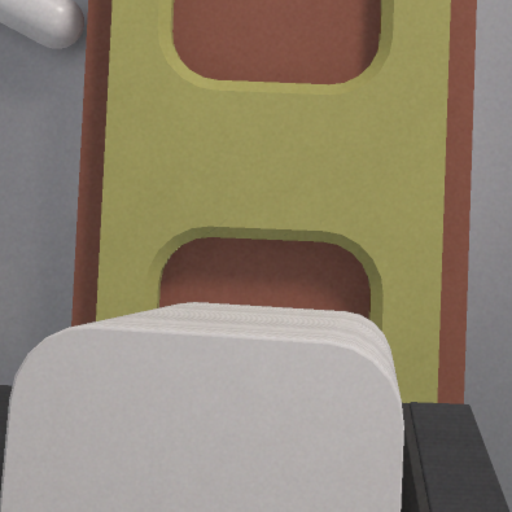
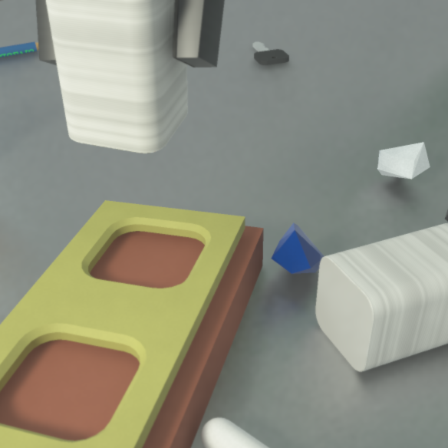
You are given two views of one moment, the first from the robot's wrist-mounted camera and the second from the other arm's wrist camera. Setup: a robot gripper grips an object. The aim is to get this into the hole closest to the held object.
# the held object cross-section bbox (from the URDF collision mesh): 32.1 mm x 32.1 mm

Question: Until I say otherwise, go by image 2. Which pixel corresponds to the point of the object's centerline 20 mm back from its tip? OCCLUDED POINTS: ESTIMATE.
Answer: (124, 61)
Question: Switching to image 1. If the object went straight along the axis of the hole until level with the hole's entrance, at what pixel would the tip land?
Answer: (272, 364)
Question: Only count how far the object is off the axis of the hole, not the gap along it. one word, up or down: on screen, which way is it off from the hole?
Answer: down
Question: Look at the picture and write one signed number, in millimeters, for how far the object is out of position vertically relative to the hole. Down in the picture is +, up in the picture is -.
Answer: +2.7 mm
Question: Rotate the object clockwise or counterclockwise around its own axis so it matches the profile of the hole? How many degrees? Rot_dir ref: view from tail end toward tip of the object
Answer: 1° counterclockwise
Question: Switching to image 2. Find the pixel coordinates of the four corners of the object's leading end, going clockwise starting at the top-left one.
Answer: (105, 94), (192, 107), (158, 156), (61, 140)
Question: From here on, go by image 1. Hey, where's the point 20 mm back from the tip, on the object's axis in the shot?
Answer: (241, 466)
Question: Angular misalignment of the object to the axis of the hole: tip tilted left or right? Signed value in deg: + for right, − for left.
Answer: 4
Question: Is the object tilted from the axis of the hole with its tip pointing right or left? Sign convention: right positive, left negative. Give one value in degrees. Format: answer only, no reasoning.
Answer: 4
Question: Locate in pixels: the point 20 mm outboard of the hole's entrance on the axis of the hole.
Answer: (256, 371)
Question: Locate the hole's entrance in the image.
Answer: (261, 348)
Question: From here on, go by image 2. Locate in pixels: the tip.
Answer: (129, 123)
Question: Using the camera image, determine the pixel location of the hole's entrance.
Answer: (147, 249)
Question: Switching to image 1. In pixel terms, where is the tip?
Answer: (262, 434)
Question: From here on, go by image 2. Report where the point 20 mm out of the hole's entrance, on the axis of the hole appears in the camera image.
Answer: (141, 201)
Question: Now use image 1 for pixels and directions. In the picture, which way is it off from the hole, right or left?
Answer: right
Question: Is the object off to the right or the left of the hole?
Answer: It's off to the right.
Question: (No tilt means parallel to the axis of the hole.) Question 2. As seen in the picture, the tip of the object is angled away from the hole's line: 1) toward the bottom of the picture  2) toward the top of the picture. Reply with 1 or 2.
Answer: 1
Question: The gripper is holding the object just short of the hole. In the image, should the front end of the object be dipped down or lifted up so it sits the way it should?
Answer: up
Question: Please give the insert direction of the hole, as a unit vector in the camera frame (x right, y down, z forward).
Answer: [0.00, 0.05, 1.00]
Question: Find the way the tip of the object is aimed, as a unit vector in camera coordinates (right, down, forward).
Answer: [0.08, 0.14, 0.99]
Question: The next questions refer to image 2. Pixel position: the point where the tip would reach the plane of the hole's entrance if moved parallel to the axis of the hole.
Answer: (145, 245)
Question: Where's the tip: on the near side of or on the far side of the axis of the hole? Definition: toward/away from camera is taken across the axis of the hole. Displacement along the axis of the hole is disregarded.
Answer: Far side
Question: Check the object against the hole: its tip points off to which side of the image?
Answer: Left
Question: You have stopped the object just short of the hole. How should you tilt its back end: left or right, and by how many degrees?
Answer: Left, 2°
